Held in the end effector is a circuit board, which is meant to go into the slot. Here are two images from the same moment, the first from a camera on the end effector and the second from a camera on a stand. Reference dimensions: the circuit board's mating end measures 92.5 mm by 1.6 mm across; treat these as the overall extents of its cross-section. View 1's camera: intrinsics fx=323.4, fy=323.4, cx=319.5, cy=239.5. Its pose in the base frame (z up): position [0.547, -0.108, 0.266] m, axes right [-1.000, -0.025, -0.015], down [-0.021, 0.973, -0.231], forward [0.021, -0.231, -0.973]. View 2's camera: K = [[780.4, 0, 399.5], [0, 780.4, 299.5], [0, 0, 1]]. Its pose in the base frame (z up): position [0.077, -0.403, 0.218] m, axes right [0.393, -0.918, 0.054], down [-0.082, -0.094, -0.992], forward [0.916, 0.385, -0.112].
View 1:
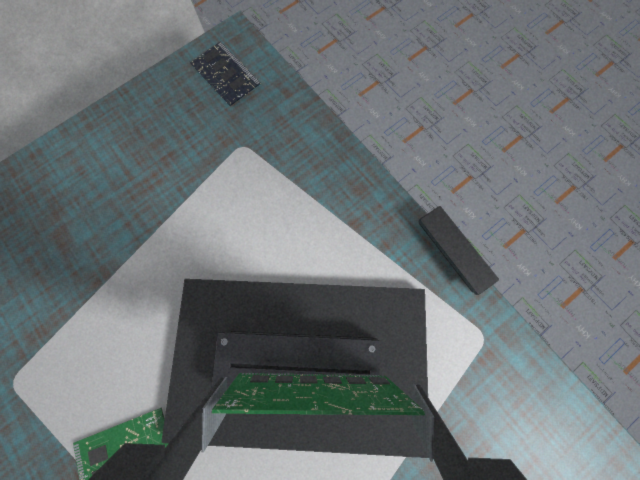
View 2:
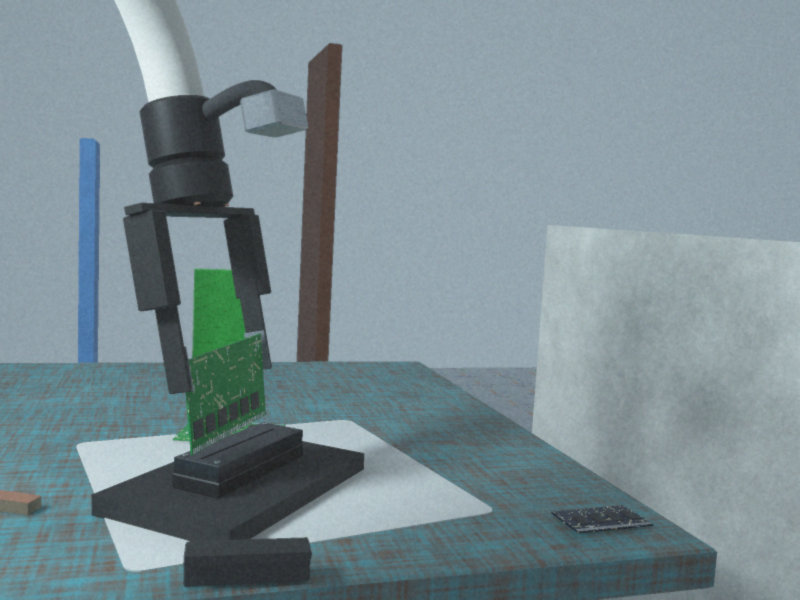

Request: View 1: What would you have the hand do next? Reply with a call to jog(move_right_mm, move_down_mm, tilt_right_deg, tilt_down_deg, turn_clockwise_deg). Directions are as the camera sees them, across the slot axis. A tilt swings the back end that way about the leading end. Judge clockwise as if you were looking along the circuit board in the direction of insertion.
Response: jog(-9.3, -2.3, -5, -3, 1)
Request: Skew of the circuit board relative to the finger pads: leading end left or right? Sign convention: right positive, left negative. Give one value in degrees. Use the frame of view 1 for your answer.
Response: -5
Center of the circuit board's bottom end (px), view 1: (313, 375)
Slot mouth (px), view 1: (299, 369)
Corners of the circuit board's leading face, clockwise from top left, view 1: (243, 372), (381, 375), (381, 377), (243, 375)
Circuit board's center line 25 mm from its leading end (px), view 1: (315, 386)
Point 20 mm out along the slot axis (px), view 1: (297, 374)
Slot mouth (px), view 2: (240, 442)
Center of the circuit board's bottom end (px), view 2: (230, 433)
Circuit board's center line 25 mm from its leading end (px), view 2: (228, 401)
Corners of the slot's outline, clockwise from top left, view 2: (201, 457), (271, 428), (274, 429), (203, 458)
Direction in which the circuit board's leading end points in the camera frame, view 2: [0.03, 0.99, 0.17]
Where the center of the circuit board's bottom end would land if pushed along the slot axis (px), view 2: (230, 445)
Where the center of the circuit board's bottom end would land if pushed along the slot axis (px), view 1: (313, 372)
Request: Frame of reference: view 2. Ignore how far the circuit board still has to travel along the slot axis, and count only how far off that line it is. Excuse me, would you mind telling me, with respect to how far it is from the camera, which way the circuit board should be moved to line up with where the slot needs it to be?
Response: Farther from the camera
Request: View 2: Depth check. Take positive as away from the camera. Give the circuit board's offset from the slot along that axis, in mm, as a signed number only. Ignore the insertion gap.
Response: -6.6
